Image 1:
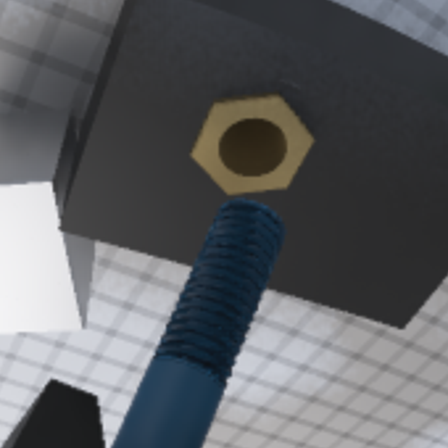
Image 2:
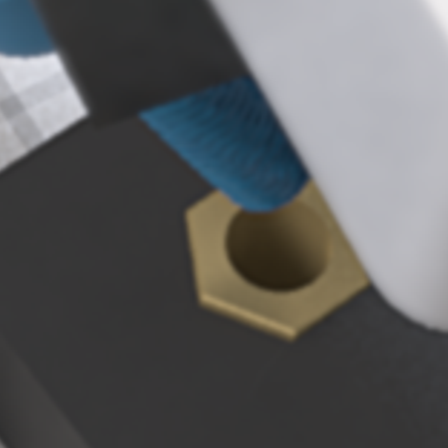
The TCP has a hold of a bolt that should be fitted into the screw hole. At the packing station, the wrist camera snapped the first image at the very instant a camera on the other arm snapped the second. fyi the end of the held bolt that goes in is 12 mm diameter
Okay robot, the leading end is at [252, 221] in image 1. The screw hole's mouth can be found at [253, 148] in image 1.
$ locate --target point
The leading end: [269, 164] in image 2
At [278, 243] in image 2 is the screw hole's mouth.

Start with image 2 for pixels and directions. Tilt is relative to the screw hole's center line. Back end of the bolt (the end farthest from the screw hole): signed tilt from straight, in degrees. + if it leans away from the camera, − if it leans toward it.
-7°
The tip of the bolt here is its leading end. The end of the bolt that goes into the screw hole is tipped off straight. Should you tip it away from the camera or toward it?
toward
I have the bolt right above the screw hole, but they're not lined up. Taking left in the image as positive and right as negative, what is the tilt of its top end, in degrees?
27°
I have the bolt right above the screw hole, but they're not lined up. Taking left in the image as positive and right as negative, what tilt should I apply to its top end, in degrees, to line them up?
-27°
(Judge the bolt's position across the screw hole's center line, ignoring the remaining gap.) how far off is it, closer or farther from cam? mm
closer, 0.9 mm
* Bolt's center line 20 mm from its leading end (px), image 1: [210, 323]
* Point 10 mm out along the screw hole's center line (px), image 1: [258, 177]
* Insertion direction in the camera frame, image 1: [0.02, -0.74, 0.68]
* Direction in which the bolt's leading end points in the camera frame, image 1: [0.38, -0.84, 0.39]
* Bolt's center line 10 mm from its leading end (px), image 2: [232, 127]
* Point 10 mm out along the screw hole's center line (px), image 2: [284, 205]
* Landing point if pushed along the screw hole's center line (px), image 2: [257, 246]
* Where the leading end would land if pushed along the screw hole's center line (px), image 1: [242, 155]
